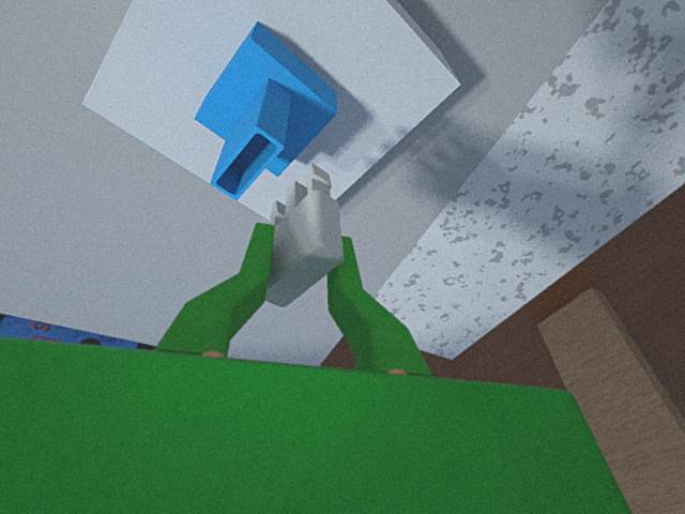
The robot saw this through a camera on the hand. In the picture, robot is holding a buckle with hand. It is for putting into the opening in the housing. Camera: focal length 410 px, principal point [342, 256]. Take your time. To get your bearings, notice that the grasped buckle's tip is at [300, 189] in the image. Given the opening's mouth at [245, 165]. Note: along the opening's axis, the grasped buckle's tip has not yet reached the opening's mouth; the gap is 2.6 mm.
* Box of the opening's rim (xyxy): [214, 131, 278, 196]
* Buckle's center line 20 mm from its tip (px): [299, 230]
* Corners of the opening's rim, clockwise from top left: [257, 131], [278, 147], [235, 196], [214, 183]
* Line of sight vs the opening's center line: 33°
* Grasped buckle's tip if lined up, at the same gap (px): [244, 170]
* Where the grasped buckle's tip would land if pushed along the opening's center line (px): [300, 185]
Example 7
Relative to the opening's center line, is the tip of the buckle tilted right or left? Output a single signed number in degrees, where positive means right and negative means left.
-3
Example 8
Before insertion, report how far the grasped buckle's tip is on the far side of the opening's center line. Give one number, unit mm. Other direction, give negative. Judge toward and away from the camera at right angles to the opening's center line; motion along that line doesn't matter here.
+3.5
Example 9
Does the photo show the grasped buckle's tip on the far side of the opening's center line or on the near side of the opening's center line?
Far side
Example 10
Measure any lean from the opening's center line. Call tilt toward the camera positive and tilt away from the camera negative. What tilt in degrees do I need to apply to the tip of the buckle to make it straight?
-3°
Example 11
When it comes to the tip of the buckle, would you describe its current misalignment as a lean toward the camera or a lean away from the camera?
Toward
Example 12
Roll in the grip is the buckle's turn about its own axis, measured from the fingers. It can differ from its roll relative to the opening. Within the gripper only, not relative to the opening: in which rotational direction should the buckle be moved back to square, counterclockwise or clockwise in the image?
Counterclockwise
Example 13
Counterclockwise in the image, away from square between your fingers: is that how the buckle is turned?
No
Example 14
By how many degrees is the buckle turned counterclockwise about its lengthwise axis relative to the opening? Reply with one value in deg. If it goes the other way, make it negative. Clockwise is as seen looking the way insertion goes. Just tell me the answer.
+1
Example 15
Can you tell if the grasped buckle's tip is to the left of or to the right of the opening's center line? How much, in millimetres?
19.0 mm right
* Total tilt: 4°
